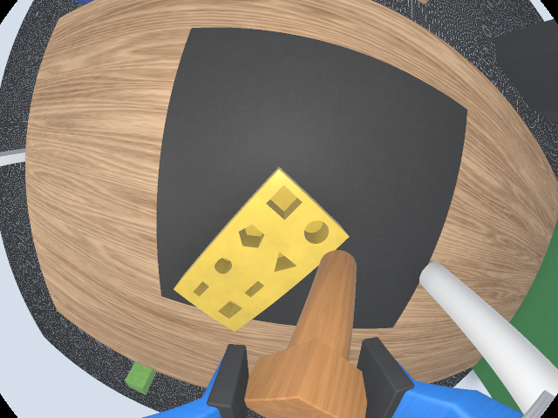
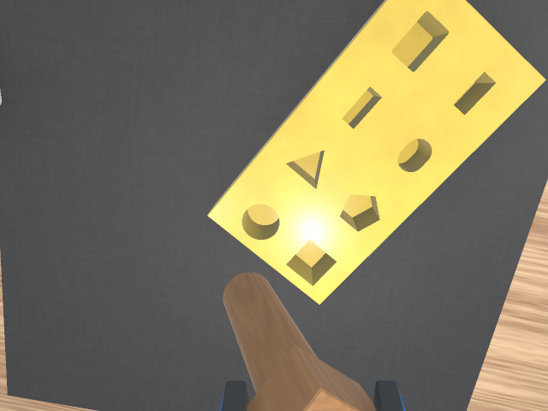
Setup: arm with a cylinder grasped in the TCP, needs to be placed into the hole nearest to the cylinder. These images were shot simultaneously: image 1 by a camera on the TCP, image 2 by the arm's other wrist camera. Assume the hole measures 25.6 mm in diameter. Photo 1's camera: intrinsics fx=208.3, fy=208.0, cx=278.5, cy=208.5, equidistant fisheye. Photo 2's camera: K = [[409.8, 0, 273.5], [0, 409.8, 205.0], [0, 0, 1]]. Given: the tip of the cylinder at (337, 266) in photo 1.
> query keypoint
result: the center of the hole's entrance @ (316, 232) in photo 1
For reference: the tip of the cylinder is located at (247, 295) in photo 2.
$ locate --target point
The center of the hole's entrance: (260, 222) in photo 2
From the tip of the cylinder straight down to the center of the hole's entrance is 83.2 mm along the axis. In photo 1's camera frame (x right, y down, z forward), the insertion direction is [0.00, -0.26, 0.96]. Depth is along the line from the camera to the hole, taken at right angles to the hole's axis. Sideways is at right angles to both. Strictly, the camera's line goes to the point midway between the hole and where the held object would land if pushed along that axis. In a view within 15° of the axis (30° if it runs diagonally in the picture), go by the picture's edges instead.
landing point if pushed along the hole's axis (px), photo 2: (262, 235)

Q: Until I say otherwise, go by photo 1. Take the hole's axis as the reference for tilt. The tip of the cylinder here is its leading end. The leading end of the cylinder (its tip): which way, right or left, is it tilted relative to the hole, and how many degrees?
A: Right, 18.0°
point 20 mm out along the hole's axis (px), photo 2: (257, 232)
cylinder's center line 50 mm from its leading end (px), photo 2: (276, 353)
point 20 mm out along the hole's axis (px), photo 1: (320, 240)

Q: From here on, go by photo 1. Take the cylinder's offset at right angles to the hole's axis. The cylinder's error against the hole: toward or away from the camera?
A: Toward

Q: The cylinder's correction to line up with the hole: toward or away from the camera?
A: Away
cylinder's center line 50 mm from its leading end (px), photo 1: (326, 322)
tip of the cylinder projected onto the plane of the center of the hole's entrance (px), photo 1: (316, 223)

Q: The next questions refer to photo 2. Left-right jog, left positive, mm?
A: 3 mm
